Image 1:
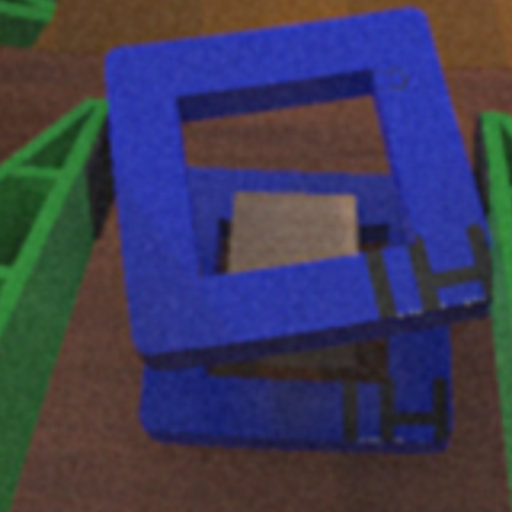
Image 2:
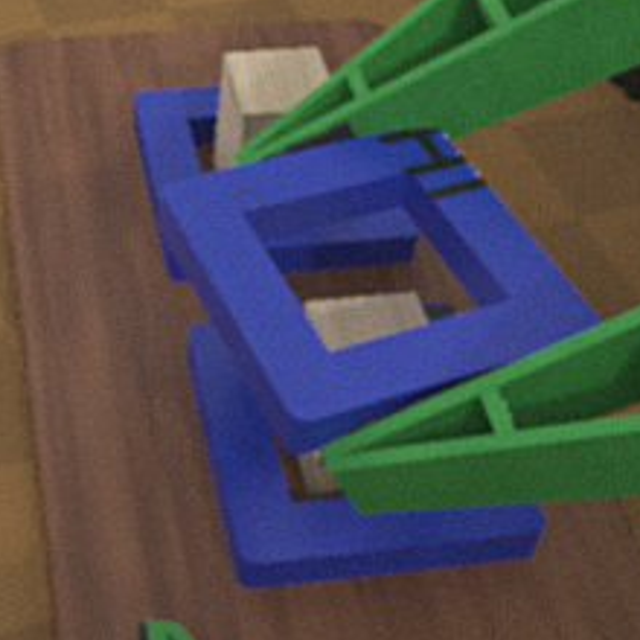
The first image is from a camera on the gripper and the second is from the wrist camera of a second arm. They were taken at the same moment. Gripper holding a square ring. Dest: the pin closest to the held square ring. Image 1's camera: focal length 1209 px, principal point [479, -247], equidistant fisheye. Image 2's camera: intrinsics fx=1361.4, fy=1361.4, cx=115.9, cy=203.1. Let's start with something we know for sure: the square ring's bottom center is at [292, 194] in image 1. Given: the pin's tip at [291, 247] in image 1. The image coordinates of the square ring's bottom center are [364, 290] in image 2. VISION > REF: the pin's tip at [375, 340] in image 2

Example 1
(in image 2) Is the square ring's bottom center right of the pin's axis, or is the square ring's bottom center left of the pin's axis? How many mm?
Left, 3 mm

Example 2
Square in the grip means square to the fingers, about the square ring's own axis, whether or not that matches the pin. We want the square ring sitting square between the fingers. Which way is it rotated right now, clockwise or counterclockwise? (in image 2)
Right now it's rotated counterclockwise, by 13°.

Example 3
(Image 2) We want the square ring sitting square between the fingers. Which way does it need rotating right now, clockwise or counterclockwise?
It needs rotating clockwise, by 13°.

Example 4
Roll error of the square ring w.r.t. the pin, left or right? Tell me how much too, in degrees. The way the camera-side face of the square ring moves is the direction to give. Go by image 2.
Right, 13 degrees
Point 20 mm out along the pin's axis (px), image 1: [281, 174]
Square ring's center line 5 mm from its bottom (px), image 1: [290, 175]
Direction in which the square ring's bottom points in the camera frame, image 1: [-0.08, 0.75, 0.66]
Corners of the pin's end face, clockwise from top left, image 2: [303, 302], [415, 292], [451, 381], [332, 392]
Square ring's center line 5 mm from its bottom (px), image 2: [370, 264]
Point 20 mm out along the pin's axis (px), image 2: [400, 236]
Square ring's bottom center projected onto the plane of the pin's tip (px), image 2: [353, 339]
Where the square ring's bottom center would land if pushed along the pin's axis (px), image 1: [297, 228]
